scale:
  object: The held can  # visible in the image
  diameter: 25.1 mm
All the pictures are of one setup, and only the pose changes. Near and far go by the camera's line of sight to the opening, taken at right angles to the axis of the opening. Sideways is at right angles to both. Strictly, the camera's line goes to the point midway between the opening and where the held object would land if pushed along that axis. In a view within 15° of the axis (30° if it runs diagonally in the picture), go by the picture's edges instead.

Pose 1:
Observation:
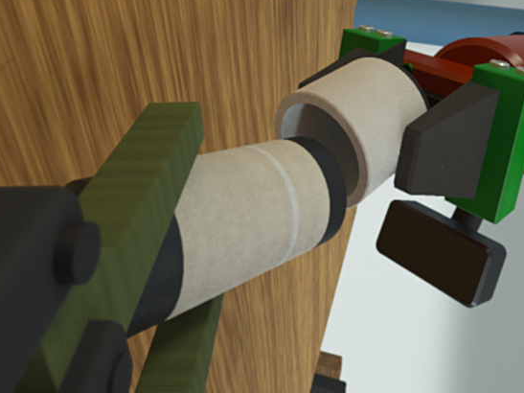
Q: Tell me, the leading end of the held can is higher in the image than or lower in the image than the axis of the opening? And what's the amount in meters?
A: 0.0060 m lower

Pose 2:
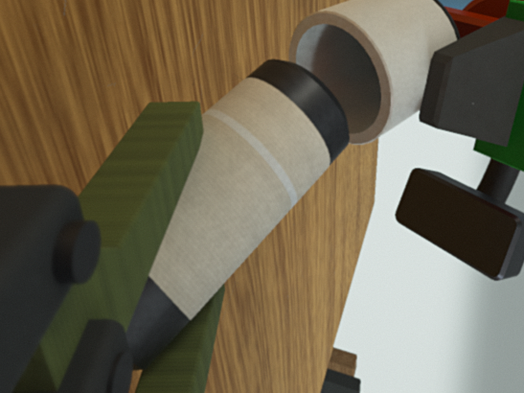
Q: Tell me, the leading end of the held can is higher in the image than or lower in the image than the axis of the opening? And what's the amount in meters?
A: 0.0014 m lower
